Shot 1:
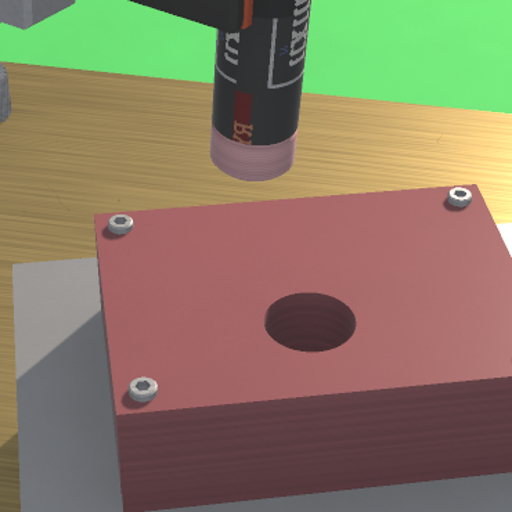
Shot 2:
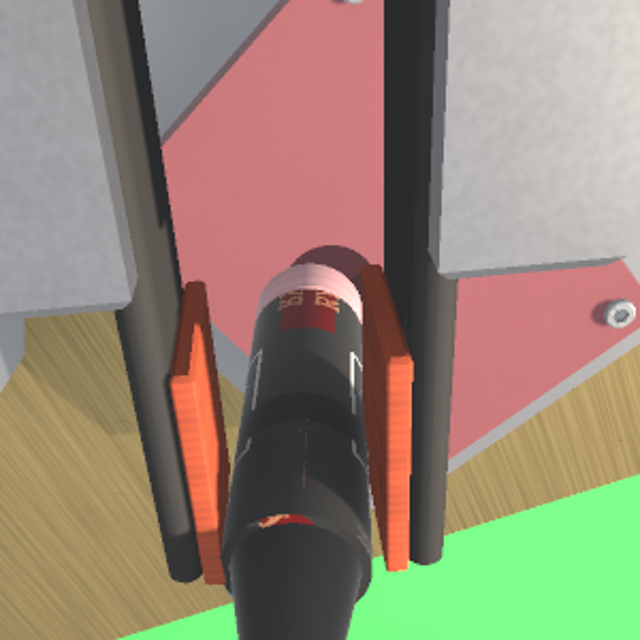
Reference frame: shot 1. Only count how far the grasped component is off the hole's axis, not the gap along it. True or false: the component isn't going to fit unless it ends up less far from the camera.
True
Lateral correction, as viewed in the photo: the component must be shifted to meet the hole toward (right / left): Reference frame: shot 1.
Right
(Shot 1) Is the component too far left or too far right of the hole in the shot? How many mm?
Left, 12.1 mm
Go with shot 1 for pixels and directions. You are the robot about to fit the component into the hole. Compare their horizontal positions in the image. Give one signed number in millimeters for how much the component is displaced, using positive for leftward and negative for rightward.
+12.1 mm
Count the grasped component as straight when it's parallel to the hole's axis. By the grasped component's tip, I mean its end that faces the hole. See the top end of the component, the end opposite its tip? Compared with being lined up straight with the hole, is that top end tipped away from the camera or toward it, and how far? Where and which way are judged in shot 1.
Toward the camera, 2 degrees.
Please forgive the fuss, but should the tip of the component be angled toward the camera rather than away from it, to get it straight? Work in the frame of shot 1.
Yes
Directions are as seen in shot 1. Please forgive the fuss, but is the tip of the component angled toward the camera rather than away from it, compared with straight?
No
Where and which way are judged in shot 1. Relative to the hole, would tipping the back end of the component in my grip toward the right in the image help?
No
